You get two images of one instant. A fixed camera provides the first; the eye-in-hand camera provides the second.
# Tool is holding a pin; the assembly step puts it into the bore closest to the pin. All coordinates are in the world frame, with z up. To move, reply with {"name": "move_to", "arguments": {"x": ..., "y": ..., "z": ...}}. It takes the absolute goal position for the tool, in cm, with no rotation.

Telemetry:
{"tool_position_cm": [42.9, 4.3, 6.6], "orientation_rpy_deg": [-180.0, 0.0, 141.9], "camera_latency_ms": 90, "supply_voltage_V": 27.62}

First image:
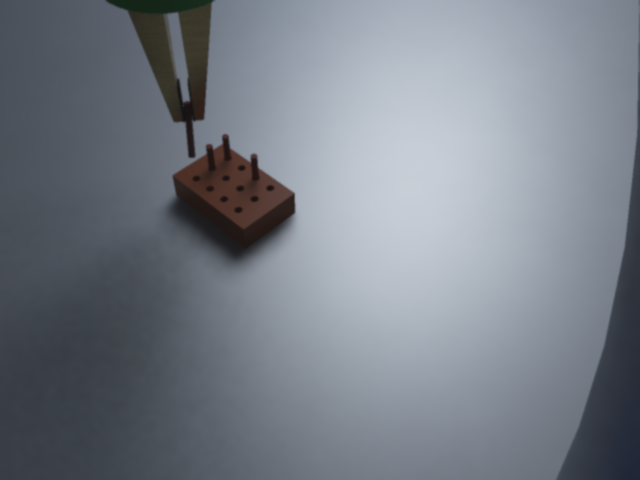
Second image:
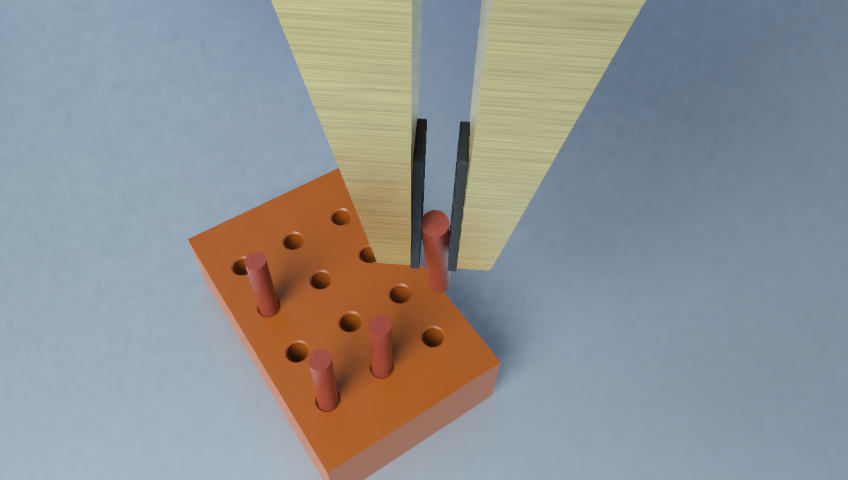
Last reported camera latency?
90 ms
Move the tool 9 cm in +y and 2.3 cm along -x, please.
{"name": "move_to", "arguments": {"x": 40.6, "y": 13.3, "z": 6.6}}
